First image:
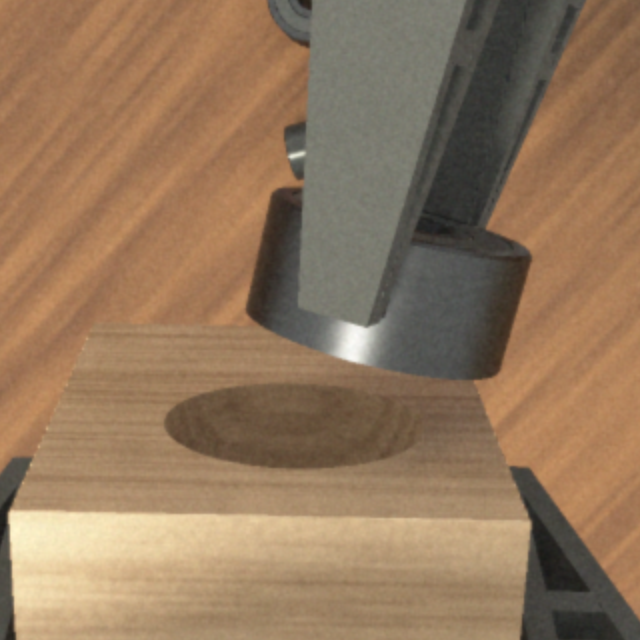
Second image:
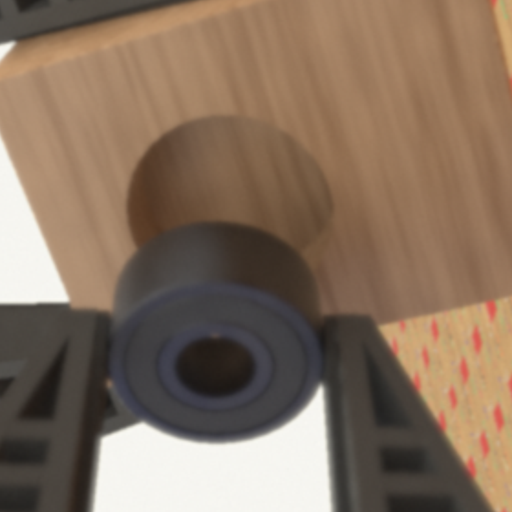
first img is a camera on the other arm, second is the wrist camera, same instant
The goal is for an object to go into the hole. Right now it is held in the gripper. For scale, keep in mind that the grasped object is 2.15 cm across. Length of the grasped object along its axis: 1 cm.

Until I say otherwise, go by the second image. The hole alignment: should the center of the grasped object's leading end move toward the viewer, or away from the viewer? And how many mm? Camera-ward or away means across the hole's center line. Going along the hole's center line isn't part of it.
toward, 6.5 mm
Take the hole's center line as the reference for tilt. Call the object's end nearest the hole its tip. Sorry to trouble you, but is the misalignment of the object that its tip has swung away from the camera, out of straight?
No
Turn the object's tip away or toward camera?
away
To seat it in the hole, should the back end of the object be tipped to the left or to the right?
left
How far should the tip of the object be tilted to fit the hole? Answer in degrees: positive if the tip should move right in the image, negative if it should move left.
+9.0°
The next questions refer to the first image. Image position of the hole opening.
(293, 422)
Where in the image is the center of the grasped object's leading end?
(372, 337)
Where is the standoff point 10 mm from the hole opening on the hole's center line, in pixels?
(296, 308)
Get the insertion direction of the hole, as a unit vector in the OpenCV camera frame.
[-0.02, 0.92, 0.39]
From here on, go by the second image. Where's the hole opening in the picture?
(229, 214)
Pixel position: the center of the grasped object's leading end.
(216, 306)
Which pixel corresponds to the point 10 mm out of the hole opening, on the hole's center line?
(216, 255)
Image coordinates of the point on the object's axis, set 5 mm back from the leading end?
(215, 336)
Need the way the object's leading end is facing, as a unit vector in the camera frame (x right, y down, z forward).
[0.03, -0.64, 0.77]
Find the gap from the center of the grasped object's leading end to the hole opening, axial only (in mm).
8.3 mm
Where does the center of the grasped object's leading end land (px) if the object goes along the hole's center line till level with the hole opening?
(226, 270)
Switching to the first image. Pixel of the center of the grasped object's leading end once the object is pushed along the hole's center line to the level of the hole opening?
(368, 433)
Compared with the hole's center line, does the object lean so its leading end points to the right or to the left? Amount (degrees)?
left, 11.6°
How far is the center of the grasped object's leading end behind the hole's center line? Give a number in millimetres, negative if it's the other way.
-2.1
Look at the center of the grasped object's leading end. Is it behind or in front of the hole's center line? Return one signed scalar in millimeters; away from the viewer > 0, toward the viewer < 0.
-2.1
